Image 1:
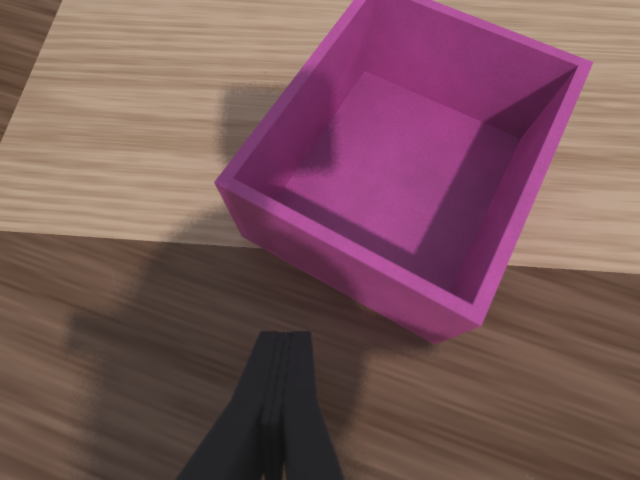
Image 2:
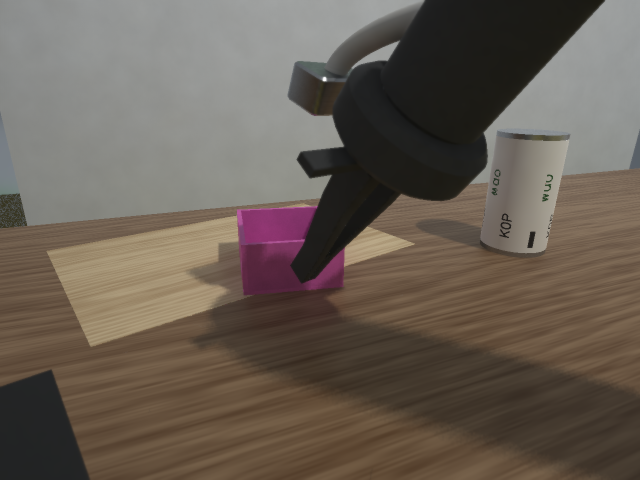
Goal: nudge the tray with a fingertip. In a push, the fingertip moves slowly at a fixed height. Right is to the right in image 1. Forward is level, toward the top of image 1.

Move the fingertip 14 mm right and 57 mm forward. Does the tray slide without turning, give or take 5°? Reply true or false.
false

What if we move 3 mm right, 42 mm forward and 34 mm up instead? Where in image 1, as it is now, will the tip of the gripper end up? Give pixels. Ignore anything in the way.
(292, 164)
